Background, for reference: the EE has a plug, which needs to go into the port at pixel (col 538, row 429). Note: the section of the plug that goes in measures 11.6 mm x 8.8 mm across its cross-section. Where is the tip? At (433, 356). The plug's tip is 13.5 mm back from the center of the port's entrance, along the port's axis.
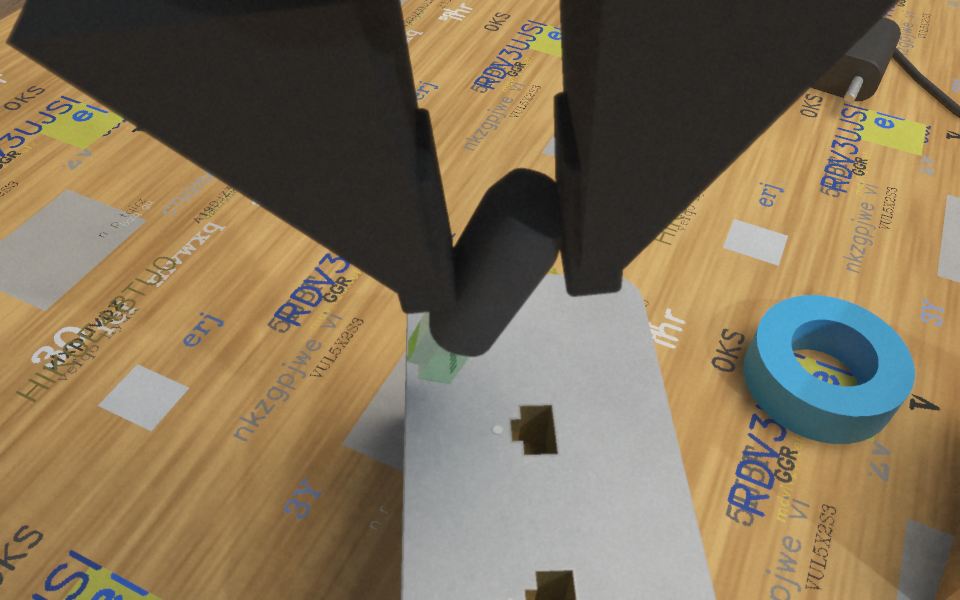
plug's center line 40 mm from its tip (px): (513, 235)
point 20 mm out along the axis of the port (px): (546, 371)
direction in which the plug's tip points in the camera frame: [-0.37, 0.54, 0.76]
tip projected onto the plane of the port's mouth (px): (435, 395)
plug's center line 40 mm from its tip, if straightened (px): (429, 205)
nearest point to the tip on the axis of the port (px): (544, 391)
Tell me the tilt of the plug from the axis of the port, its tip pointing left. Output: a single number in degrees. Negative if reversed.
+20
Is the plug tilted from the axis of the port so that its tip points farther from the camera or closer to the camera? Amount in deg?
farther, 5°
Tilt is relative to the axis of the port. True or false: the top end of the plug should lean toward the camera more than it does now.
False
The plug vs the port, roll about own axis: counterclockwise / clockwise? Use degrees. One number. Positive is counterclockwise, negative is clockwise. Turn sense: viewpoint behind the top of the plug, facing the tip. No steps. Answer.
0
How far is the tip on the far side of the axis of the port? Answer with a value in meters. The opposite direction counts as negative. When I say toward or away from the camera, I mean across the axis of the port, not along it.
+0.007
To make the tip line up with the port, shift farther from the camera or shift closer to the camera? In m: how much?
closer, 0.007 m
